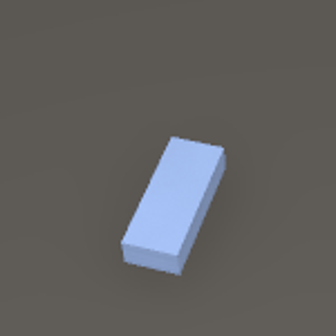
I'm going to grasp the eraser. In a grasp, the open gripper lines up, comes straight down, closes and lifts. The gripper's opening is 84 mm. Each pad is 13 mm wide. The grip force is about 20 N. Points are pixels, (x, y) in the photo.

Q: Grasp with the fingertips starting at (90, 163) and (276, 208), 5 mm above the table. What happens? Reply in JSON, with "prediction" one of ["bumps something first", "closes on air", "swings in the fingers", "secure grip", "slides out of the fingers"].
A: {"prediction": "secure grip"}
